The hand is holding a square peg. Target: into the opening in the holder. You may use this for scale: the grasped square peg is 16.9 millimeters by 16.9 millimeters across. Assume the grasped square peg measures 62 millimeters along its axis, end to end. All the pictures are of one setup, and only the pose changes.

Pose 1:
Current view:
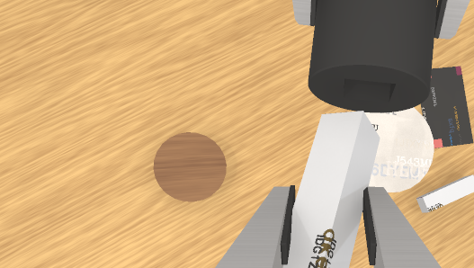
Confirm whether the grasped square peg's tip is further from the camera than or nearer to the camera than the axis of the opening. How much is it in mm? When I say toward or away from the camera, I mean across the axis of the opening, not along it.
further, 3 mm
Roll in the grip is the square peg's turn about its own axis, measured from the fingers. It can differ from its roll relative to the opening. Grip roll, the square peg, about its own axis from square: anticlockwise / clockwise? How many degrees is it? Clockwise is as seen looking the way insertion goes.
anticlockwise, 27 degrees
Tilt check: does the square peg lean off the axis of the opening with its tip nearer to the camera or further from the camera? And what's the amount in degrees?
further, 15 degrees
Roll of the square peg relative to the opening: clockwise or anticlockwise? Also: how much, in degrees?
anticlockwise, 30 degrees
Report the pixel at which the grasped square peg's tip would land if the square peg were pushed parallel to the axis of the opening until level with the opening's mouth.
[355, 93]
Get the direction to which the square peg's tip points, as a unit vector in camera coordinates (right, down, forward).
[0.25, -0.90, 0.36]

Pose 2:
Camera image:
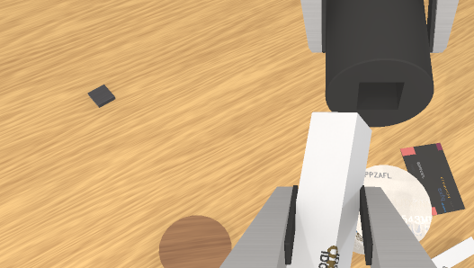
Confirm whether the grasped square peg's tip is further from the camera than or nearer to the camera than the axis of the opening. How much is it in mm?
nearer, 18 mm
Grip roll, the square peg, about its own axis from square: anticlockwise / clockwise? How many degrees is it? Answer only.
anticlockwise, 22 degrees
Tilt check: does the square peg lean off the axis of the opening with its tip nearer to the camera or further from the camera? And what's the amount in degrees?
nearer, 15 degrees
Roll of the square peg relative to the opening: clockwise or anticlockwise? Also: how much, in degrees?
anticlockwise, 21 degrees
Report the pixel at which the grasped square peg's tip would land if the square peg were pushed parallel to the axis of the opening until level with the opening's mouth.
[342, 69]
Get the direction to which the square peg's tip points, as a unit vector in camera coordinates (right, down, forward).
[0.17, -0.98, 0.13]

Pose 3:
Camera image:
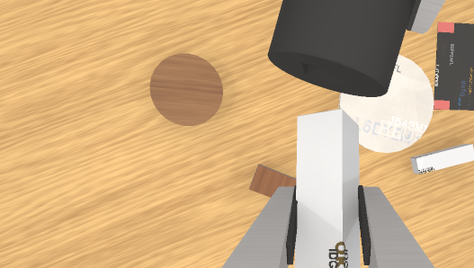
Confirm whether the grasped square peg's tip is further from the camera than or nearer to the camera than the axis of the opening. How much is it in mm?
0 mm
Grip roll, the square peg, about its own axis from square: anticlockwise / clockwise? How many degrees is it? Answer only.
anticlockwise, 23 degrees
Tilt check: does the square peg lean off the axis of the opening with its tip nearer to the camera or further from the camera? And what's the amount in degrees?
further, 15 degrees
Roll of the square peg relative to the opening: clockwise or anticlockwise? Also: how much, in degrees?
anticlockwise, 23 degrees
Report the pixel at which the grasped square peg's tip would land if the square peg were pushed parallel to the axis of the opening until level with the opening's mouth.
[340, 79]
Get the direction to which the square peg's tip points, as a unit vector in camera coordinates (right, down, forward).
[0.01, -0.98, 0.18]
